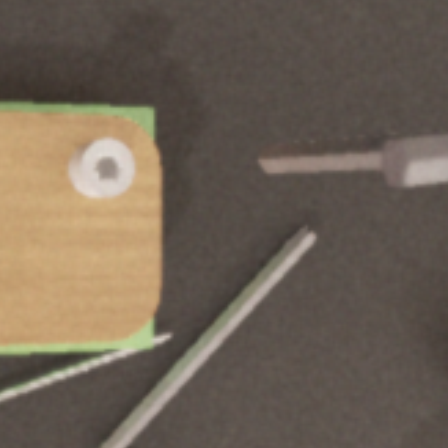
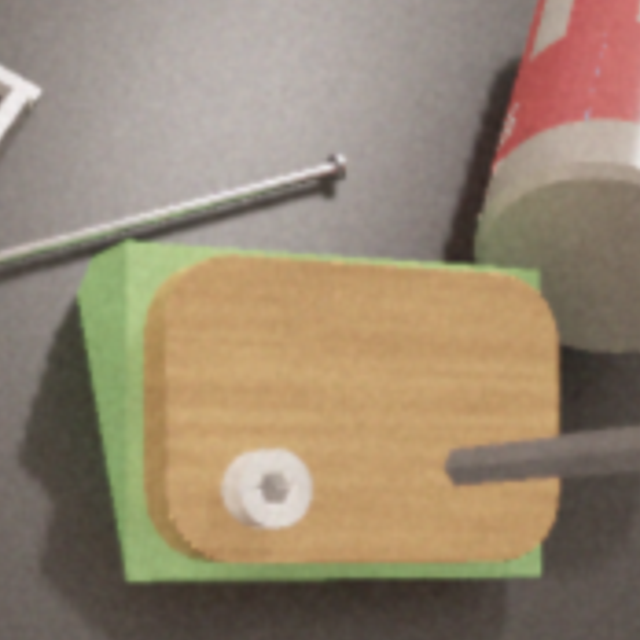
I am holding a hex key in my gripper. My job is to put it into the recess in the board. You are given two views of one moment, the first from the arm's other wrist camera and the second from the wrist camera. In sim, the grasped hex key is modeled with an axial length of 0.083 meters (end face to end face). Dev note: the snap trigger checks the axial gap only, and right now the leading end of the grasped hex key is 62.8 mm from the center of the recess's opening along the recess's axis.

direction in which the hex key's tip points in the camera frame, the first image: [-0.33, -0.02, 0.94]
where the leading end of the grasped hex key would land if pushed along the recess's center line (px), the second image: (257,484)

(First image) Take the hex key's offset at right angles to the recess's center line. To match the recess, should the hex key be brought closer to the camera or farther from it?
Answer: Closer

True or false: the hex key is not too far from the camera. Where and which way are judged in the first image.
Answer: False
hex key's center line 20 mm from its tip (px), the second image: (555,457)
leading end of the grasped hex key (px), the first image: (271,158)
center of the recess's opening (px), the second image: (276,488)

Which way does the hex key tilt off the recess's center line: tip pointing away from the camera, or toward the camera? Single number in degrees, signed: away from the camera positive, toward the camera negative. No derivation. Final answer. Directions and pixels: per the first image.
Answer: +2.0
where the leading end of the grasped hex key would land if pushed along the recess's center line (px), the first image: (122,170)

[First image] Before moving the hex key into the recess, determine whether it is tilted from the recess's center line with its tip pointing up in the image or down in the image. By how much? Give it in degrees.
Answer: 0.5 degrees up
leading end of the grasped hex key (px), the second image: (460,466)
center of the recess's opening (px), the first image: (108,167)
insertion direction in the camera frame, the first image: [-0.36, -0.01, 0.93]
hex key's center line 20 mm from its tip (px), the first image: (333,154)
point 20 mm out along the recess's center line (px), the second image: (332,483)
